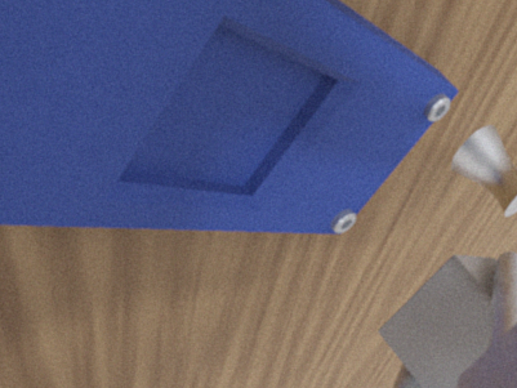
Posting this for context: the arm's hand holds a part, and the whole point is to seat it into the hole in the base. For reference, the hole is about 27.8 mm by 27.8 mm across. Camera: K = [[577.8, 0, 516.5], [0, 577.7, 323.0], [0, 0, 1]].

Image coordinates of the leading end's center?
[438, 291]
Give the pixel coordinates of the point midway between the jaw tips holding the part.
[479, 320]
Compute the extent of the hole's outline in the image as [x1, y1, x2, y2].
[124, 33, 346, 203]
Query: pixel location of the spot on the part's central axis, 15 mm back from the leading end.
[480, 341]
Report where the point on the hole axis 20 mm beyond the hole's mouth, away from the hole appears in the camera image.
[326, 223]
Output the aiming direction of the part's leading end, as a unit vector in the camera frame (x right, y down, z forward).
[-0.64, -0.76, 0.13]
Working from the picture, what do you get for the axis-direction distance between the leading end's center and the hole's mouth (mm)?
30.6 mm
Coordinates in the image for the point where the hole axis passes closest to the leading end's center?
[370, 272]
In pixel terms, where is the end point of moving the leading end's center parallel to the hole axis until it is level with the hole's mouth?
[351, 195]
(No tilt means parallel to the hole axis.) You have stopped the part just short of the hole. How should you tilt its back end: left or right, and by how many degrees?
Right, 3°
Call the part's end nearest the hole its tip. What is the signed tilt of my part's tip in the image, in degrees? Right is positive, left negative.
3°
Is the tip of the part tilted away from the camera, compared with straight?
Yes
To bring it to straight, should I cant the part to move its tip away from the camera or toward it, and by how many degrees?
Tip toward the camera, 2°
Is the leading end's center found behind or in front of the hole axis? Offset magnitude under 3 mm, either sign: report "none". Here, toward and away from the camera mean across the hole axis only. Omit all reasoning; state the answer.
behind
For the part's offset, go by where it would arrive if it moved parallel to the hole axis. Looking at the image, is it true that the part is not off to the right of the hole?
No
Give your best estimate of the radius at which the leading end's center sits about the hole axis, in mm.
41.3 mm
